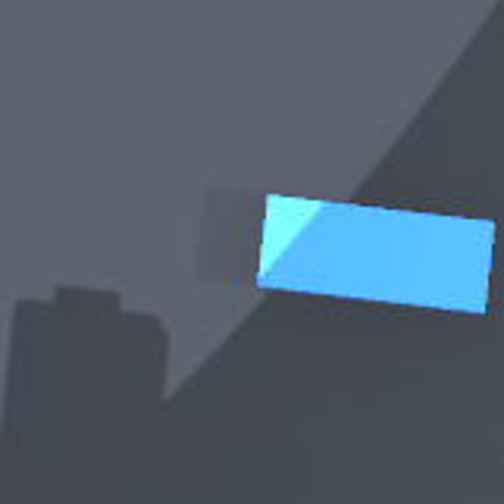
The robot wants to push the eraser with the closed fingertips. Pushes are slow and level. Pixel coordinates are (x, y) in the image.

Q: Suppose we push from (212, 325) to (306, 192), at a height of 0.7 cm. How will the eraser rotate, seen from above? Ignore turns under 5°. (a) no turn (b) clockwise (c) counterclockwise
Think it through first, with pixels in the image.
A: In the image, it goes mostly up.
The center of mass is at (375, 255).
The push's line passes left of the center of mass.
Pushing up, left of the center of mass, turns it clockwise.
Answer: b
